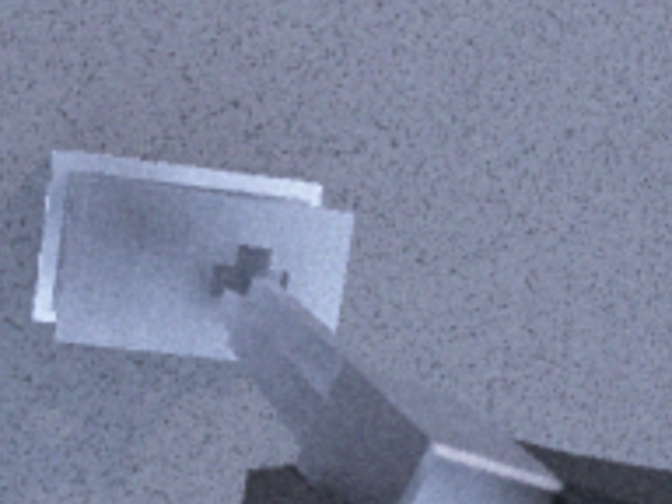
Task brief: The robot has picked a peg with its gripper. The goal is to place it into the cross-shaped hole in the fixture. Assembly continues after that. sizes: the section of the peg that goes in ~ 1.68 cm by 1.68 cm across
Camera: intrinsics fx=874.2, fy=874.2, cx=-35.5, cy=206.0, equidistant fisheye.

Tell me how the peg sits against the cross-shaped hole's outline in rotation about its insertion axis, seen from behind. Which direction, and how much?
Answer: Clockwise, 13.6 degrees
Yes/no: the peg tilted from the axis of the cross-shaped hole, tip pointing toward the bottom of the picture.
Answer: no
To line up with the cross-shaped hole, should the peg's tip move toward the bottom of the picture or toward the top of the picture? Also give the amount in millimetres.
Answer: up, 3.7 mm
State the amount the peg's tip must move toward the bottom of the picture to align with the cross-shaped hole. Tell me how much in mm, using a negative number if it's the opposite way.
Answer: -3.7
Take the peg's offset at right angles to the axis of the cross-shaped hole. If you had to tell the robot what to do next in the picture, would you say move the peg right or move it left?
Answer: I'd say move it right.
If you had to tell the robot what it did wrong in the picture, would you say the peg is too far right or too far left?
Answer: I'd say it's too far left.
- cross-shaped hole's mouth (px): (249, 285)
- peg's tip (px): (252, 313)
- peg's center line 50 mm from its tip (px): (329, 398)
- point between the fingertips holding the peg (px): (382, 484)
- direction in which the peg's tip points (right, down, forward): [0.04, -0.18, 0.98]
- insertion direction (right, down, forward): [0.08, -0.09, 0.99]
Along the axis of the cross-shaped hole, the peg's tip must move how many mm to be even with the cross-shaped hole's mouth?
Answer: Unclear at this size: probably 7 to 30 mm. A closer look would settle it.
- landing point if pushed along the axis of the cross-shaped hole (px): (238, 301)
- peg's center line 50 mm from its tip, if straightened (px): (321, 374)
